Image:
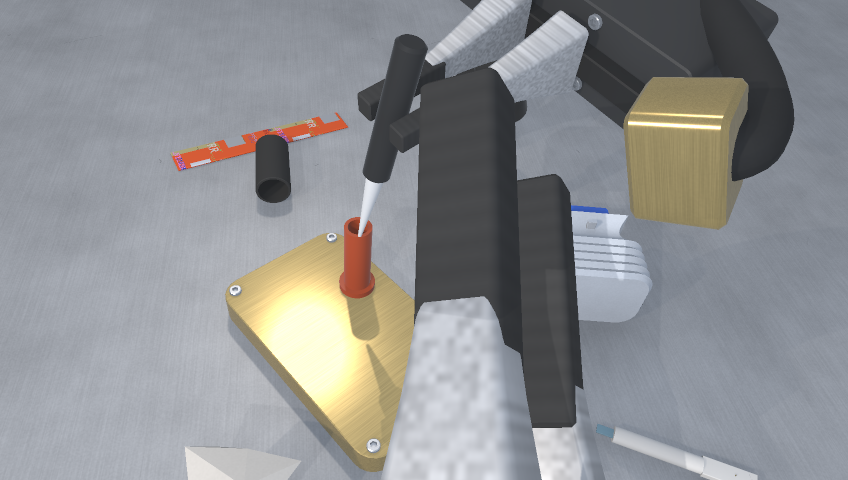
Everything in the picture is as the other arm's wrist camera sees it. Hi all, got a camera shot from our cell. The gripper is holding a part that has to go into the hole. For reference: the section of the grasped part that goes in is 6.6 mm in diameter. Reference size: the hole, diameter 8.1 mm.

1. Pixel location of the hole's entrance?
(358, 226)
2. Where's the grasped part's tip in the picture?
(359, 235)
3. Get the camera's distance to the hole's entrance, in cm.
23.8 cm
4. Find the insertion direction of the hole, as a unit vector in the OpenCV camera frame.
[-0.09, 0.69, 0.72]
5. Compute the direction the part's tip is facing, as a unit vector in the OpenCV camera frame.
[-0.25, 0.66, 0.71]
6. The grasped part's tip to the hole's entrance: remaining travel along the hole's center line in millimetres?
1.8 mm
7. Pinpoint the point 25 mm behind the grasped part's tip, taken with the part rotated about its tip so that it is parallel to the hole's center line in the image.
(360, 185)
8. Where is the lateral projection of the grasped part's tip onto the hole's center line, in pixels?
(358, 223)
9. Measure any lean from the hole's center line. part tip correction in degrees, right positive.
9
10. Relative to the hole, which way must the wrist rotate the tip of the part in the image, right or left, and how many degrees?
Right, 9 degrees
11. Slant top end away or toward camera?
away
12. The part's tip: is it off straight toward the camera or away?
Away, by 2°.
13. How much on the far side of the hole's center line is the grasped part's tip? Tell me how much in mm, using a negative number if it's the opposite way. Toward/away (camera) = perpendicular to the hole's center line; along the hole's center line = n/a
-6.4
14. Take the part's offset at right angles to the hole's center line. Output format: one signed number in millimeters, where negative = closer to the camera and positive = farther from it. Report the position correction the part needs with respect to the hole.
6.4
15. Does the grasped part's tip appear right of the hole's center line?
yes
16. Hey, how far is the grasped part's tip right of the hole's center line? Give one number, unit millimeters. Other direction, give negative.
+0.6
